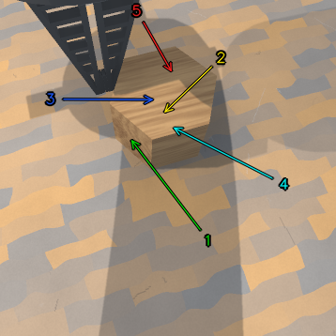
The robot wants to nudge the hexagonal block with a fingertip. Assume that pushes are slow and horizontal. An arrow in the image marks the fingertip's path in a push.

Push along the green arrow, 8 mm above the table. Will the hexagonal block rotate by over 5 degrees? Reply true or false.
true
